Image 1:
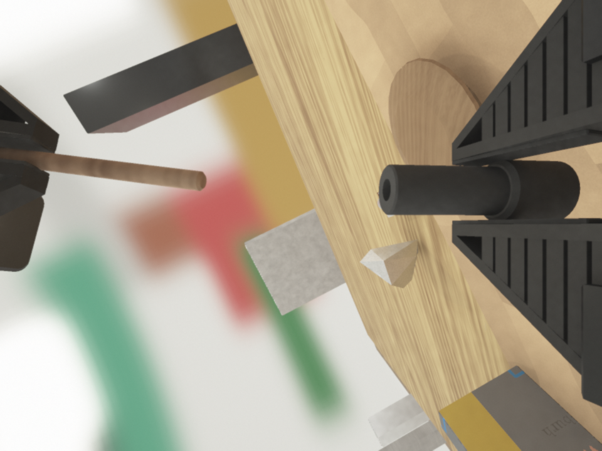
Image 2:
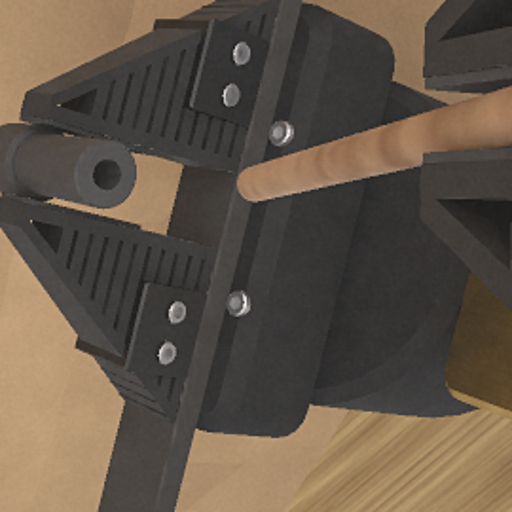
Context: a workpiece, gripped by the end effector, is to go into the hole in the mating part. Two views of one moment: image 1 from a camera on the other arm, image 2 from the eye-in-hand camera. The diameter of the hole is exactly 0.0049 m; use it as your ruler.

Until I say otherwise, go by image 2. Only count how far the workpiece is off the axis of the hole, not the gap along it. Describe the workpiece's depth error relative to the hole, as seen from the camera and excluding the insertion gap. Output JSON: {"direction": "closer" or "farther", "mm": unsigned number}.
{"direction": "closer", "mm": 1.6}
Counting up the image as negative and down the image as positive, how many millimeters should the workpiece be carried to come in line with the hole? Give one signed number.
+1.7 mm
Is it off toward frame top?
Yes
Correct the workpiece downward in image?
Yes
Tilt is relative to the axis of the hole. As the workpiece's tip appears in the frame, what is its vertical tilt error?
Tip tilted down
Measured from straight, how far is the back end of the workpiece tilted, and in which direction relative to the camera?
14°, toward the camera
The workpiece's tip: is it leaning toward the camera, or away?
away
